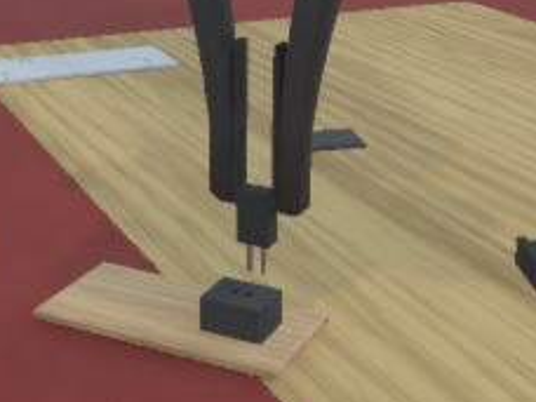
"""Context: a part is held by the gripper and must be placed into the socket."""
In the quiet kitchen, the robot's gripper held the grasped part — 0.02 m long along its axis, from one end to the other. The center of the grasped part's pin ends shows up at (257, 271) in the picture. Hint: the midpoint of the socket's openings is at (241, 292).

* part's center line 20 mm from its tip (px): (257, 190)
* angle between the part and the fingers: 2°
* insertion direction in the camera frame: [-0.02, 0.94, 0.35]
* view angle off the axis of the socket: 63°
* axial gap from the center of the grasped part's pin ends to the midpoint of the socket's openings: 3 mm
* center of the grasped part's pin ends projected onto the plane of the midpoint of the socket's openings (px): (257, 283)
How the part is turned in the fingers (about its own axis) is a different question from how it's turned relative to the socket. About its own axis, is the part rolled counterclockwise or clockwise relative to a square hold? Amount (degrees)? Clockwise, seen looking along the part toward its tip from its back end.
Hard to tell from this view: probably between 40° clockwise and 15° counterclockwise. I'd look again from closer, or from another side.
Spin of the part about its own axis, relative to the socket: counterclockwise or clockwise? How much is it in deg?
Hard to tell from this view: somewhere between 11° clockwise and 44° counterclockwise. I'd look again from closer, or from another side.
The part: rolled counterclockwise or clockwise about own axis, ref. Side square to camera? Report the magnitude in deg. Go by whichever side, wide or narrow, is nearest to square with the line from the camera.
Can't tell exactly from this view: probably between 45° clockwise and 10° counterclockwise. I'd look again from closer, or from another side.
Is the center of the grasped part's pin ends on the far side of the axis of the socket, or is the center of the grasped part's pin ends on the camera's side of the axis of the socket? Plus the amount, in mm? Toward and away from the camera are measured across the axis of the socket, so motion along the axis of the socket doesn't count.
far side, 5 mm
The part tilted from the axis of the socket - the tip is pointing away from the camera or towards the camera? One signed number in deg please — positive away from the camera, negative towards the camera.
1
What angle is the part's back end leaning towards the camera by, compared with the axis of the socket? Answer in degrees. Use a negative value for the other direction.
1
